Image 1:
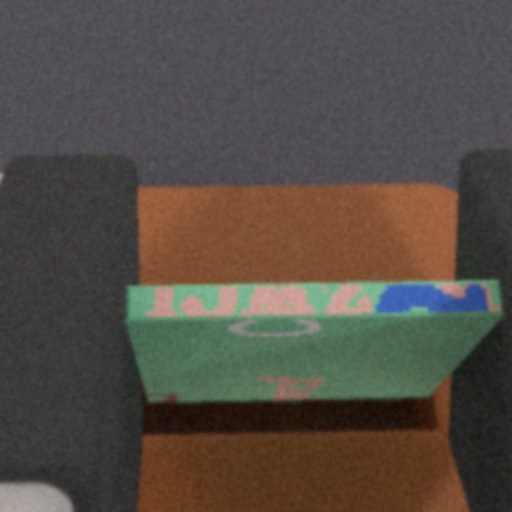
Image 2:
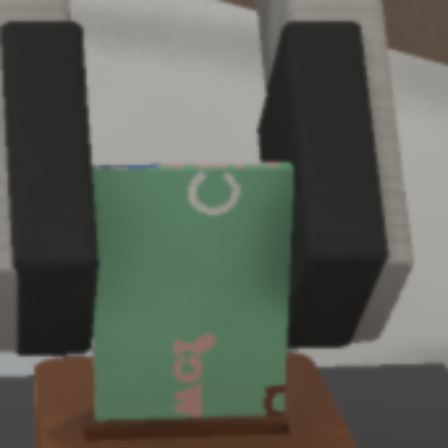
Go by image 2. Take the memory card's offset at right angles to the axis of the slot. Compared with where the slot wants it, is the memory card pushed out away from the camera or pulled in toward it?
Pulled in
